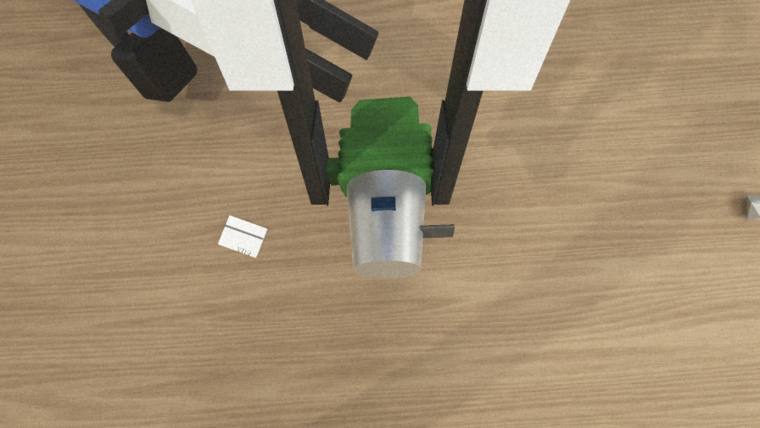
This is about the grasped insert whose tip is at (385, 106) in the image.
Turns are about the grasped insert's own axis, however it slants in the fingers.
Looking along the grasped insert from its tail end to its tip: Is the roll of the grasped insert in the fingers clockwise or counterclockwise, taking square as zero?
counterclockwise
